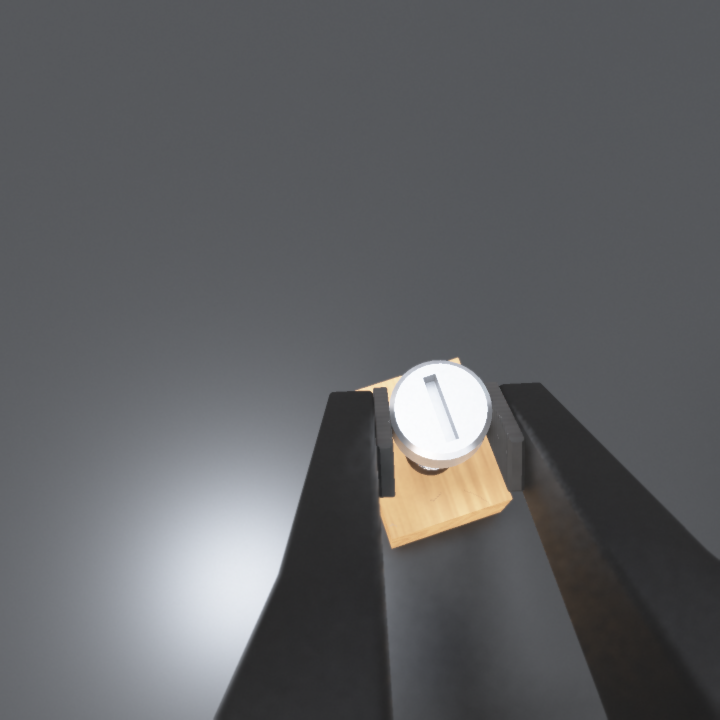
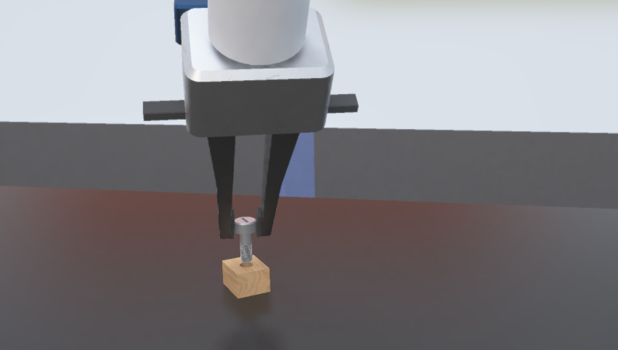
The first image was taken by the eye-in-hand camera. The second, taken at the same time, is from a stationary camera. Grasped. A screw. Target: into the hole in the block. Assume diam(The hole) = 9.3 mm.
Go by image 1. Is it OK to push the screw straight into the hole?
Yes. It's lined up and straight, so push it straight in.

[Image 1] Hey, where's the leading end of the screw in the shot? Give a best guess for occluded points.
(431, 448)

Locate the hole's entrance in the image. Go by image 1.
(430, 450)

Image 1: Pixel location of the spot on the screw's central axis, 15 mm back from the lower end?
(436, 429)

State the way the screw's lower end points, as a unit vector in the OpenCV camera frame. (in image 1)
[0.03, 0.31, 0.95]

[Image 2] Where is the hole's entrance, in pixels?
(246, 264)

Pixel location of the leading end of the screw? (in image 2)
(246, 260)

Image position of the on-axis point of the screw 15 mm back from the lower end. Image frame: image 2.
(245, 239)

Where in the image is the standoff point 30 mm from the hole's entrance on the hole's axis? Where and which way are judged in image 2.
(244, 222)

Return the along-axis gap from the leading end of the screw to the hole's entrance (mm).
3

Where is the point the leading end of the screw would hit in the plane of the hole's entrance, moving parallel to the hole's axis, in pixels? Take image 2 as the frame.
(246, 264)

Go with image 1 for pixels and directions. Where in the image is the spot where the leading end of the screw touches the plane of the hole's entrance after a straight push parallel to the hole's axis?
(431, 452)
